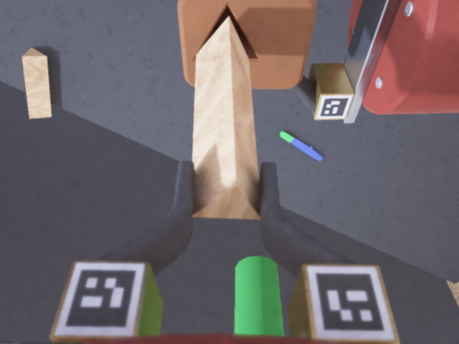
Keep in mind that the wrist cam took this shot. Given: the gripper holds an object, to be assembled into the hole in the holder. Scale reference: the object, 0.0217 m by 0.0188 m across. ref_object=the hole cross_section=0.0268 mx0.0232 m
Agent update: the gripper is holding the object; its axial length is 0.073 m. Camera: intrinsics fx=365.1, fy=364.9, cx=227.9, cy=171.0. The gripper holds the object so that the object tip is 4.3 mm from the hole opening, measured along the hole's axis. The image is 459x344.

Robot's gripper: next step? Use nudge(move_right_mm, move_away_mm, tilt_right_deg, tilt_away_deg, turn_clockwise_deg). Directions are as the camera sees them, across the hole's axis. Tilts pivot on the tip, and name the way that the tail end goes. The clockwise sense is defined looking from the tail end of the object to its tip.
nudge(1.0, 2.1, -2, -6, -7)

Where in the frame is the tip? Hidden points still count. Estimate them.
[224, 44]

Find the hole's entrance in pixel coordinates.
[227, 43]

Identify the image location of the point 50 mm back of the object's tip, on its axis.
[227, 145]

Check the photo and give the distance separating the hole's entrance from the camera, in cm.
15.7 cm

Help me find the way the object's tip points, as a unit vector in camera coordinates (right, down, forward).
[-0.02, -0.84, 0.55]

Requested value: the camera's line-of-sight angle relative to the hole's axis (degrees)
32 degrees

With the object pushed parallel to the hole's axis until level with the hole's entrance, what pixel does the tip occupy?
[224, 38]

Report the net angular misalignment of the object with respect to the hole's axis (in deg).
6 degrees
